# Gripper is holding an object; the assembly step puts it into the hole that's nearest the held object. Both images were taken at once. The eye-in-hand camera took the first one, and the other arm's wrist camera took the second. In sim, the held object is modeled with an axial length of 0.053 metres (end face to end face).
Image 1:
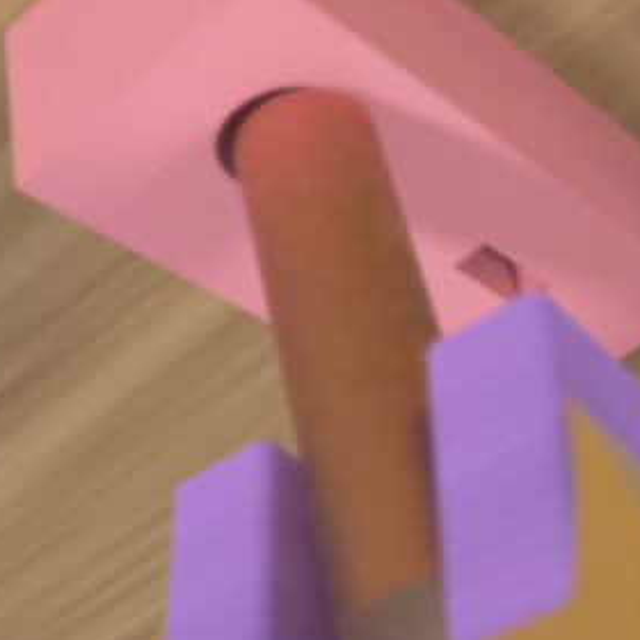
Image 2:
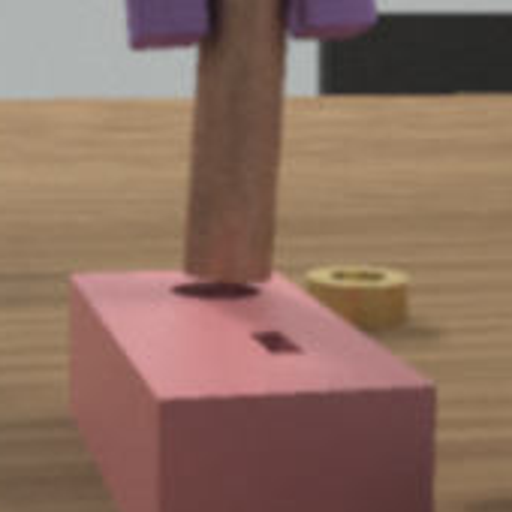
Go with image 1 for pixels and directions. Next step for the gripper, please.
Swing the object's rear end 5° away from the camera, pivoting on its tip. Move the object 1.5 mm left and 0.8 mm away from the camera. Then guide it straight in.
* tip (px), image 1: (305, 146)
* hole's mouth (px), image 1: (287, 140)
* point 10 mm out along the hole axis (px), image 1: (304, 218)
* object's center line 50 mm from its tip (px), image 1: (426, 595)
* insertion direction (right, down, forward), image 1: [-0.16, -0.74, 0.66]
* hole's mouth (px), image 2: (215, 290)
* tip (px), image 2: (227, 276)
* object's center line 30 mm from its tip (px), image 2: (240, 76)
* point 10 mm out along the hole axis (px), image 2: (216, 224)
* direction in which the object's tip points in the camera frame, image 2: [-0.06, 1.00, 0.04]
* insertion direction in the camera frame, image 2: [-0.01, 0.99, 0.11]
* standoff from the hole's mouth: 2.1 mm
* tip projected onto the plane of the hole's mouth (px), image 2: (226, 290)
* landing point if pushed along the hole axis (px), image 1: (302, 131)
